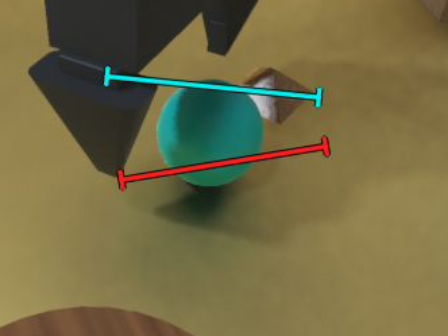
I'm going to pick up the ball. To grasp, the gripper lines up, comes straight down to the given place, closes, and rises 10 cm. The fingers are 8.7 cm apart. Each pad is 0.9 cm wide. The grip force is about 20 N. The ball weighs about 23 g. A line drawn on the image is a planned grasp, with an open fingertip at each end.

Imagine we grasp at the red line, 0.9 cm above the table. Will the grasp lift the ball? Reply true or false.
true
